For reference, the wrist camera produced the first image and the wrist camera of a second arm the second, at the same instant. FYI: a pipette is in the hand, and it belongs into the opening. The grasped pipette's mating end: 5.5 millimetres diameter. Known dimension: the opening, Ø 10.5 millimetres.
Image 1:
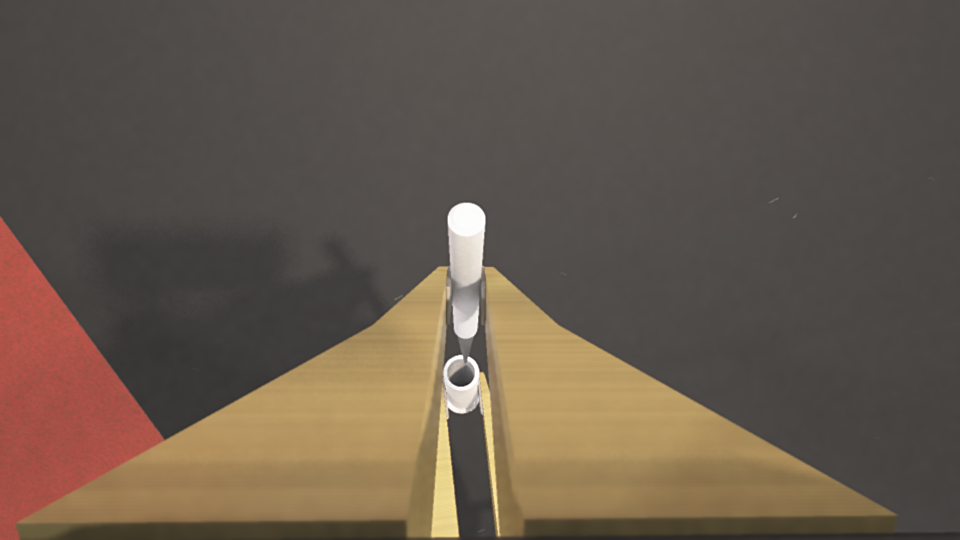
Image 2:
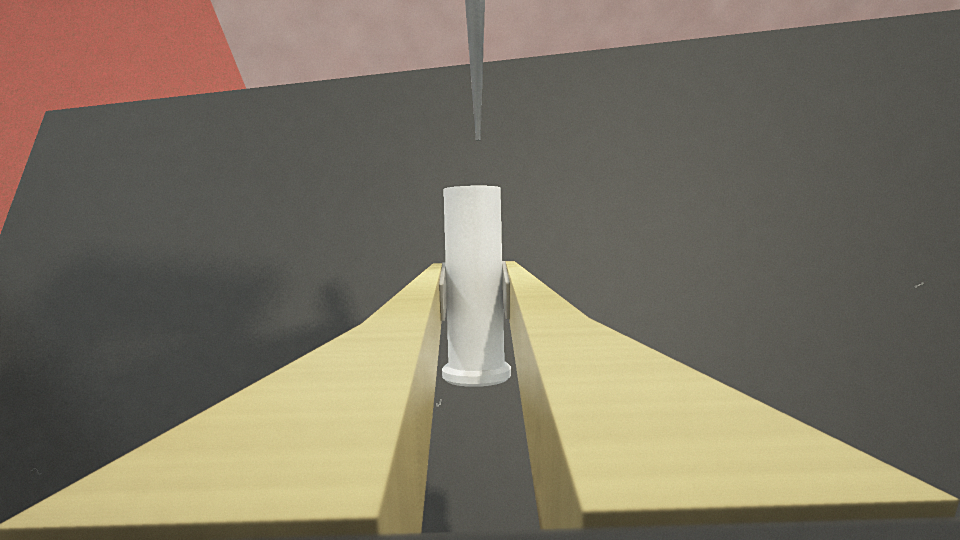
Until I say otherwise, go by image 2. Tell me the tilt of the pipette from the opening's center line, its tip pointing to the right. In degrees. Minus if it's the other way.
0
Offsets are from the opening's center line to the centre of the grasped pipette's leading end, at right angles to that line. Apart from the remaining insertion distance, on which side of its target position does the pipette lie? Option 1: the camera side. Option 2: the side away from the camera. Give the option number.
2
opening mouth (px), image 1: (461, 372)
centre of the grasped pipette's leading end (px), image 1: (465, 361)
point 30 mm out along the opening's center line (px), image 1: (460, 351)
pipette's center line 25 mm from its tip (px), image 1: (465, 342)
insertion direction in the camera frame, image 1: [-0.02, 0.39, 0.92]
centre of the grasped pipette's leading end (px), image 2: (478, 140)
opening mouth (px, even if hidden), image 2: (472, 188)
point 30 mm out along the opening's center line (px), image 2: (468, 54)
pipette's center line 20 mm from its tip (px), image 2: (476, 51)
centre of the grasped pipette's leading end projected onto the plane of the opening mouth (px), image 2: (479, 188)
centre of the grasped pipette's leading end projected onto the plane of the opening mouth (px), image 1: (465, 369)
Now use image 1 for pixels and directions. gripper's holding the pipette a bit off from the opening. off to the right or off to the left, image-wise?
to the right
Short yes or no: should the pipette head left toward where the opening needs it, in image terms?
Yes
